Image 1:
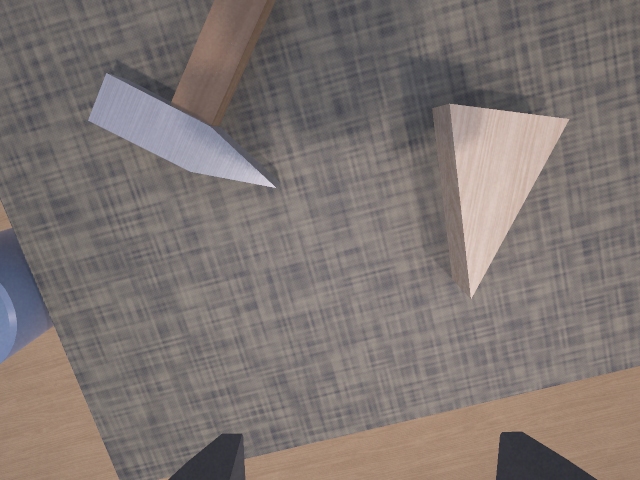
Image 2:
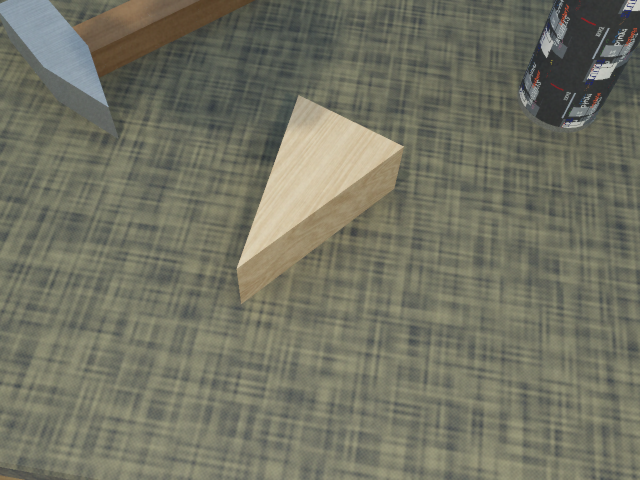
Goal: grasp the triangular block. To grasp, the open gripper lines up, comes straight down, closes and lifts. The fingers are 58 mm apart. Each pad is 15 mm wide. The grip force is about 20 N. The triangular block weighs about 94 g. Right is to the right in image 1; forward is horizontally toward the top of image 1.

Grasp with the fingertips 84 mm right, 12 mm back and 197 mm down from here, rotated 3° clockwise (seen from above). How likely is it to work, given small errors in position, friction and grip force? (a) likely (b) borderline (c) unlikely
a
